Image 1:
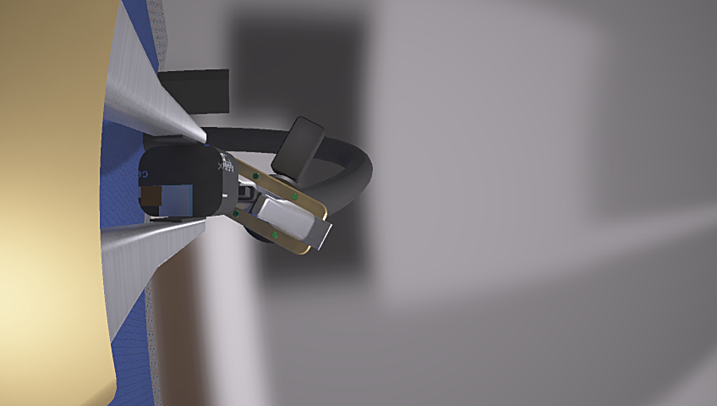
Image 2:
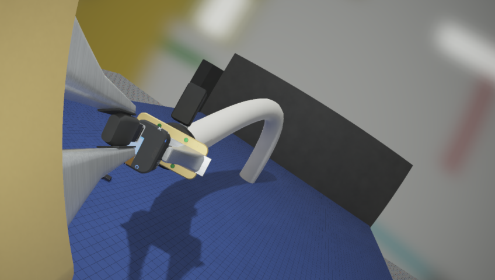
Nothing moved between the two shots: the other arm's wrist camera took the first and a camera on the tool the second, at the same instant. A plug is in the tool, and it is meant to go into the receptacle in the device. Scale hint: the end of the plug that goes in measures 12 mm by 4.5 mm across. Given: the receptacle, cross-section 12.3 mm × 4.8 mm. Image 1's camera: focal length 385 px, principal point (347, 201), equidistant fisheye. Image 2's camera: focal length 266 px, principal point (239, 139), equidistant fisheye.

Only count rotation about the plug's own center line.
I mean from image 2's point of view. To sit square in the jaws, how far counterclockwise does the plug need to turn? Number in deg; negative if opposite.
28
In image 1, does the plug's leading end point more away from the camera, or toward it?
toward
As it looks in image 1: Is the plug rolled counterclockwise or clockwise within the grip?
counterclockwise
